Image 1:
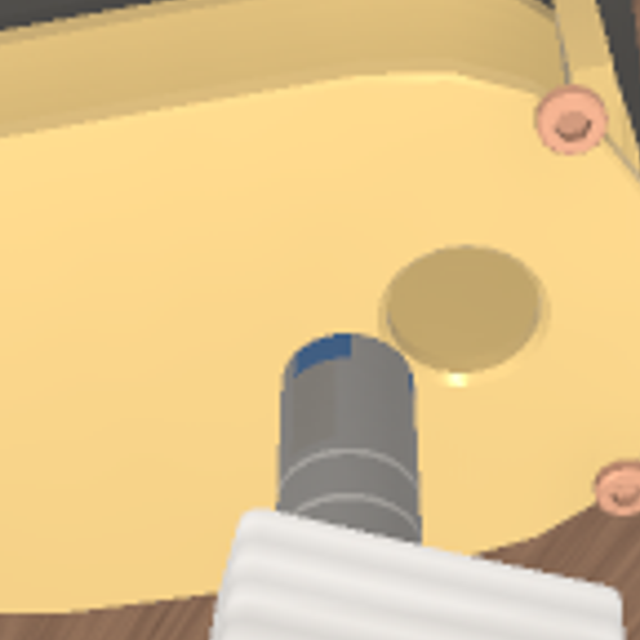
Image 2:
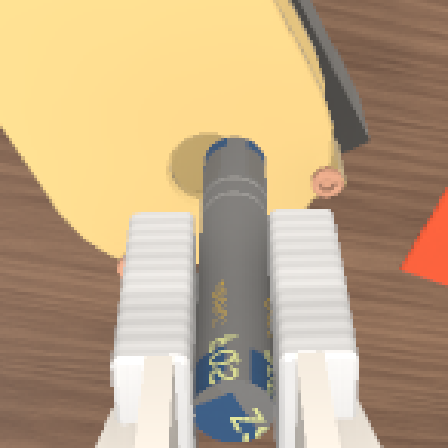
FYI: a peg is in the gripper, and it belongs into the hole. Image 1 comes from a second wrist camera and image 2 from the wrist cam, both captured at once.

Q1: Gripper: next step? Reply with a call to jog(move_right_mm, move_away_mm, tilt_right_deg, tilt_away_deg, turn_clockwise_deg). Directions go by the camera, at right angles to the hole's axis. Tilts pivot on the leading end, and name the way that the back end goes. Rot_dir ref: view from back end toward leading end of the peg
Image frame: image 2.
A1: jog(-3.8, 9.7, 1, 0, 0)
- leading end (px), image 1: x=347, y=385
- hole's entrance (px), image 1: x=464, y=317
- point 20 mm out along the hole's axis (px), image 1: x=483, y=501
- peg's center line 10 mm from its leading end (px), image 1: x=348, y=493
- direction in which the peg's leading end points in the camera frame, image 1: [-0.07, -0.53, 0.84]
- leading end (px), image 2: x=234, y=164
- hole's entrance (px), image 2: x=208, y=170
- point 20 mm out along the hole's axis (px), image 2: x=208, y=242
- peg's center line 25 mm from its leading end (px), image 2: x=234, y=268
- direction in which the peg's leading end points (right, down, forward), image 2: [0.00, -0.57, 0.82]
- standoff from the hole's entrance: 15.7 mm
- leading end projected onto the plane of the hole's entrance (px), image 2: x=231, y=111
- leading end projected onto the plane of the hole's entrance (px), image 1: x=346, y=247
